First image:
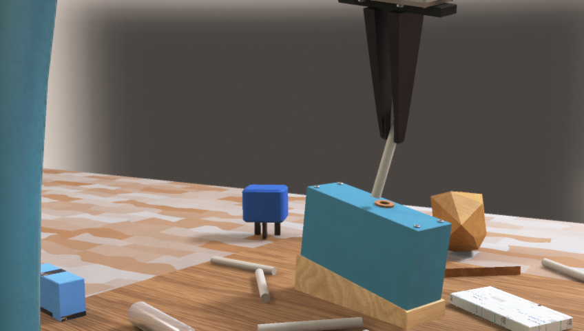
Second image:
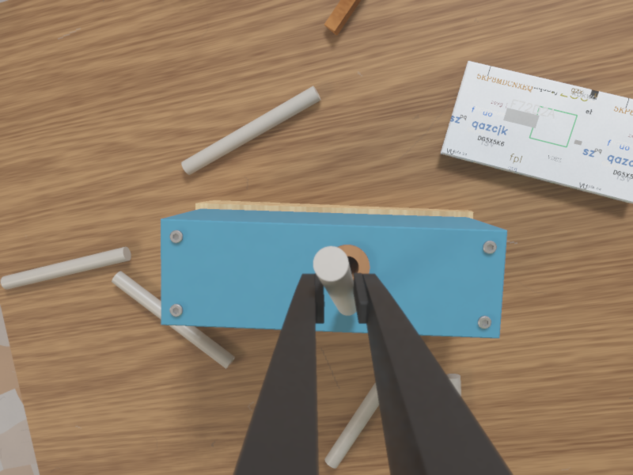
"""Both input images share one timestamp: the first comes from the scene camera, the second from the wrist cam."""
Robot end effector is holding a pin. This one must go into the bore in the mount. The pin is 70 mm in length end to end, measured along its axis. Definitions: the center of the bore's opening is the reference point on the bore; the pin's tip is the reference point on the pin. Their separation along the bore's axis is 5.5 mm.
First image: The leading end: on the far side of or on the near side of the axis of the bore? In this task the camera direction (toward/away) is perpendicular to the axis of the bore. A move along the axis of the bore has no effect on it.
near side
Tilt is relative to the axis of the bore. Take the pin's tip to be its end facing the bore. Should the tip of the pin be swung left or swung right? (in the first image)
It should be swung right.
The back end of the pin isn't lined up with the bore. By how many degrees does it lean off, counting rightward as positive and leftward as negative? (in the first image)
+9°
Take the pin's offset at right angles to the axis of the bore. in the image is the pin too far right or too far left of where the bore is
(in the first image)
too far left
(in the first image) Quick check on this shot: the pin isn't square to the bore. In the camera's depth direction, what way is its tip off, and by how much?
Toward the camera, 18°
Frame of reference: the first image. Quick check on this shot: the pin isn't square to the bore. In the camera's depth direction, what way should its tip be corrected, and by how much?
Away from the camera, 18°
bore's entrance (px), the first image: [384, 202]
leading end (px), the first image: [375, 197]
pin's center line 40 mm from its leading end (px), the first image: [391, 144]
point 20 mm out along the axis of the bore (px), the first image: [387, 176]
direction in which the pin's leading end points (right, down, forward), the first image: [-0.29, 0.96, -0.05]
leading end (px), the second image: [347, 304]
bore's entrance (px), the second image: [347, 267]
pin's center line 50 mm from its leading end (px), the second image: [337, 279]
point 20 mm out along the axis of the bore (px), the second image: [348, 278]
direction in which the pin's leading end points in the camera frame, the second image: [0.11, 0.21, 0.97]
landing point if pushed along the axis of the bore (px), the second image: [347, 300]
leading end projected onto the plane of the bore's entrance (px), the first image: [374, 204]
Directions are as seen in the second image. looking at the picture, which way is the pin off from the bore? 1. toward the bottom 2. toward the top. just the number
1
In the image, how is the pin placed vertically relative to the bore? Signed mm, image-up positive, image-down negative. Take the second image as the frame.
-10.9 mm
